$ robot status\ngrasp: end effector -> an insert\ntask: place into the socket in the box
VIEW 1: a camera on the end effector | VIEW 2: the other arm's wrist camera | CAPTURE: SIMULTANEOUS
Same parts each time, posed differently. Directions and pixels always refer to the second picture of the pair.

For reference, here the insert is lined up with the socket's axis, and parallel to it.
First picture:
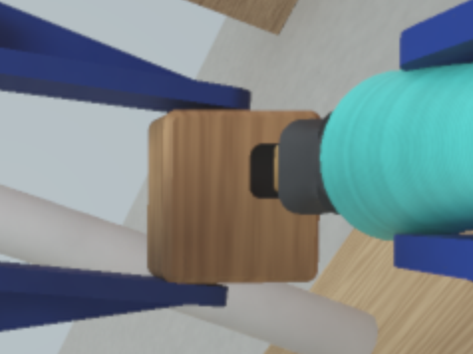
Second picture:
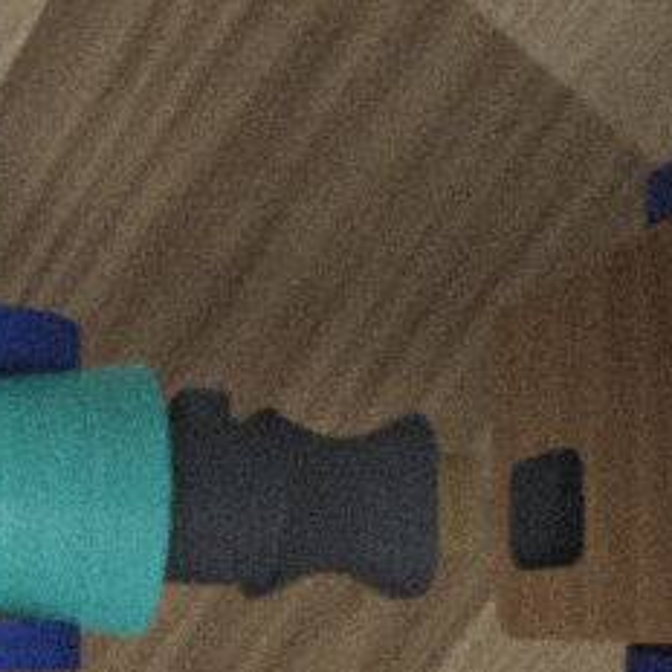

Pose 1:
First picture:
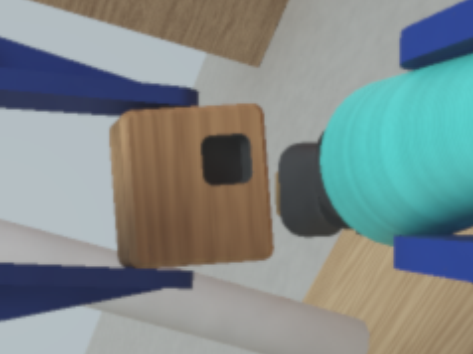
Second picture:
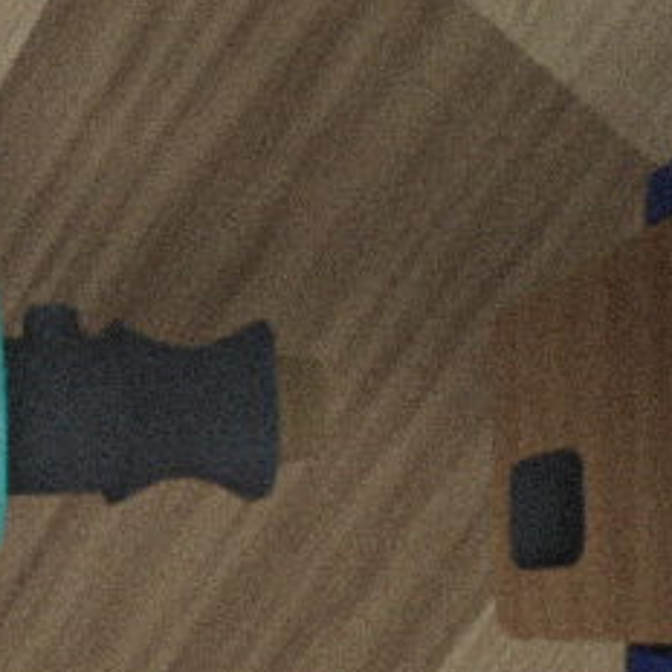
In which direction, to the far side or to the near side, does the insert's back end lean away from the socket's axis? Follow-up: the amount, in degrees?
1 degree to the near side
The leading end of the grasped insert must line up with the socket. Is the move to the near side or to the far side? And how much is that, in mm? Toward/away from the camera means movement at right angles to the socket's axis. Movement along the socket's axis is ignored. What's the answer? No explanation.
8 mm to the near side
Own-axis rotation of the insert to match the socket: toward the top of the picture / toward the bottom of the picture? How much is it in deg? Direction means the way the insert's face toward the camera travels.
4 degrees up
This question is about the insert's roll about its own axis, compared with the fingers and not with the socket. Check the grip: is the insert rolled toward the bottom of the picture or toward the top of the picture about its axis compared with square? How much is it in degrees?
0 degrees
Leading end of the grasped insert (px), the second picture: (305, 411)
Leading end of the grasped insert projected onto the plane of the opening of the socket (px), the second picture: (510, 418)

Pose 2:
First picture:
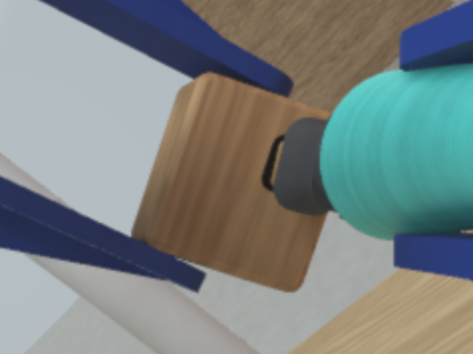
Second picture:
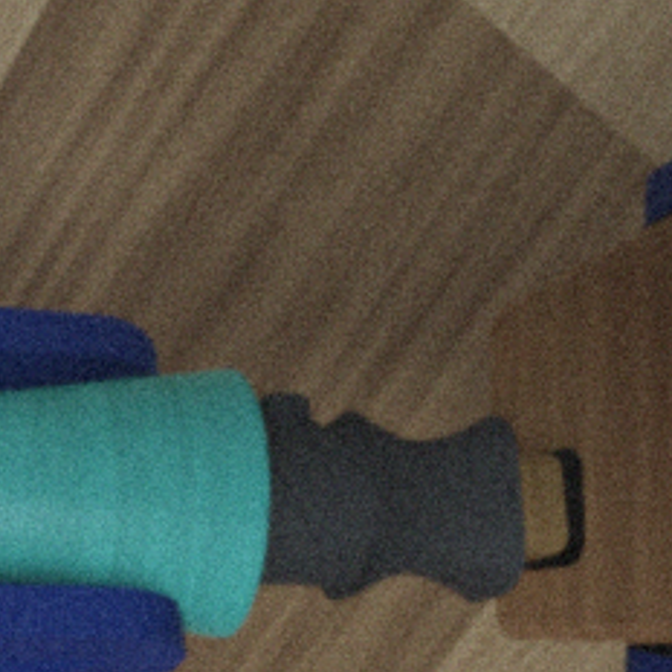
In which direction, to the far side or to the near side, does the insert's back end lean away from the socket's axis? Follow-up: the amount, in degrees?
0 degrees
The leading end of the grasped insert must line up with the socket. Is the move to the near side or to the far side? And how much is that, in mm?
0 mm
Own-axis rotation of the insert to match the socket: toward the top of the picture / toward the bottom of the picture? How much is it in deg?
6 degrees down
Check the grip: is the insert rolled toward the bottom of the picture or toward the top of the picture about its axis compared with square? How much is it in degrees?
12 degrees down
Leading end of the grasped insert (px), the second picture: (533, 511)
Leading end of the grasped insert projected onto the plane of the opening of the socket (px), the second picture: (542, 511)

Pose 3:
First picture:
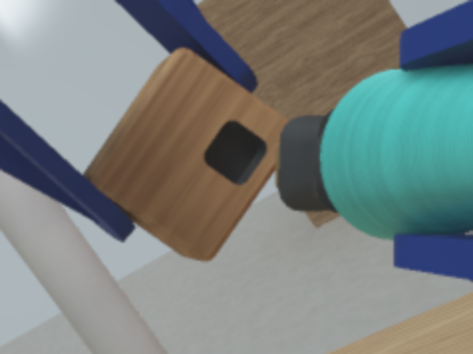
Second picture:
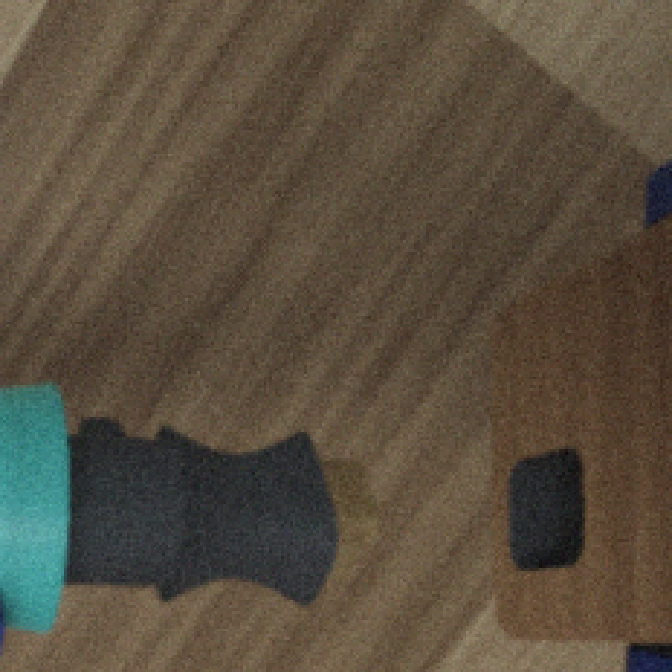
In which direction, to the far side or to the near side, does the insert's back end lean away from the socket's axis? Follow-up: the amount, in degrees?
0 degrees
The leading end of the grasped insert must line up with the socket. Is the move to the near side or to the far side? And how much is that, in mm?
8 mm to the near side
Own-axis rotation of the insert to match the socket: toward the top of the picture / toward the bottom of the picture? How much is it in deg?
35 degrees down
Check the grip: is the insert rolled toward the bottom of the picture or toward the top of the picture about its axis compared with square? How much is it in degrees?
0 degrees
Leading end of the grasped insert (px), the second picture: (353, 520)
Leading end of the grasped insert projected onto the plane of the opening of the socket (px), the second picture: (500, 523)

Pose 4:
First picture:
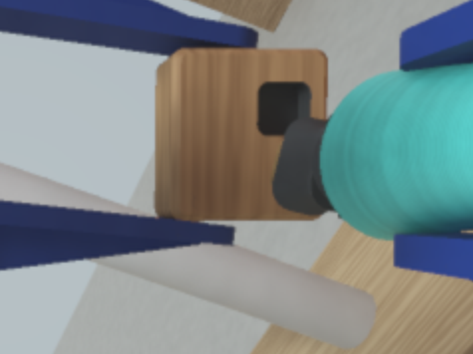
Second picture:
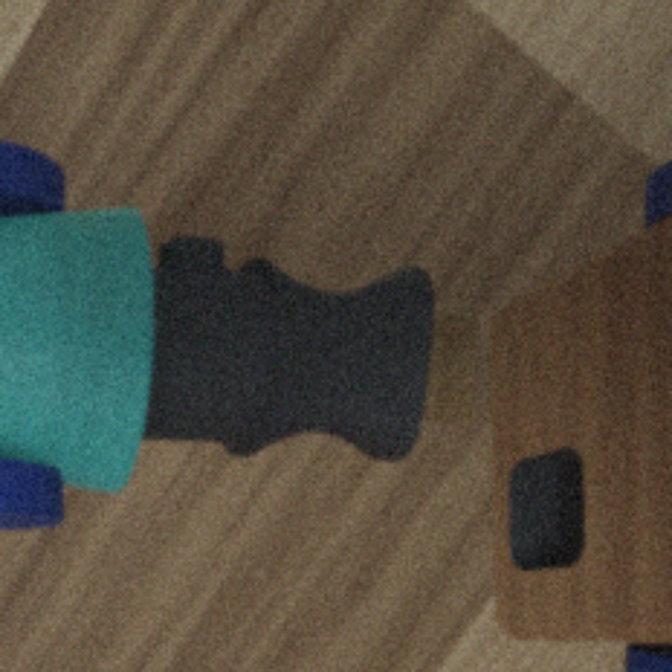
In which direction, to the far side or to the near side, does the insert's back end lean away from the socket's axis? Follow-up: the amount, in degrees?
0 degrees
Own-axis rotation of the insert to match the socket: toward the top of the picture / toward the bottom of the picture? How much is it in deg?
13 degrees up
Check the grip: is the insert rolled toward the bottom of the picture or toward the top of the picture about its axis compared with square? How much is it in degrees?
13 degrees down
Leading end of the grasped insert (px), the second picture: (447, 369)
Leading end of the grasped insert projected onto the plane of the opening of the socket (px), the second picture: (558, 373)
